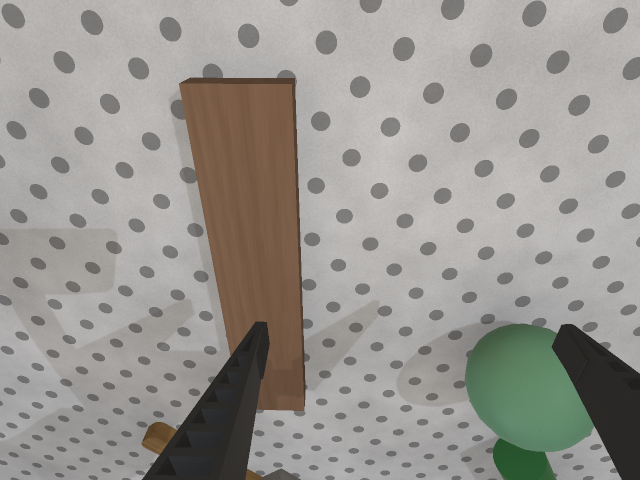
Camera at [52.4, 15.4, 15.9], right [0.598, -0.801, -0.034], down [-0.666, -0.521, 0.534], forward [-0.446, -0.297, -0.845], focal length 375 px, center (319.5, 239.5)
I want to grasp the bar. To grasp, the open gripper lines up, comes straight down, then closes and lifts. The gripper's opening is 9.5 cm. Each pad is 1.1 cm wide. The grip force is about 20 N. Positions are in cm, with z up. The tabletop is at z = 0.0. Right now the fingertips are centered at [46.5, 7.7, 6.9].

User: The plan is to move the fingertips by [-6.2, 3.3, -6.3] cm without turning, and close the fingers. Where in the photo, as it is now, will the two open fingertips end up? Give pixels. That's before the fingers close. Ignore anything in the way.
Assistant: [171, 281] and [352, 282]

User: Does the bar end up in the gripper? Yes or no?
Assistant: Yes

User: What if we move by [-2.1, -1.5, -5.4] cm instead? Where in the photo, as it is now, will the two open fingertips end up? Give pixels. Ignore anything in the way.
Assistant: [287, 288] and [481, 289]

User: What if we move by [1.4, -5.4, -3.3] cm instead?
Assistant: [399, 314] and [623, 316]
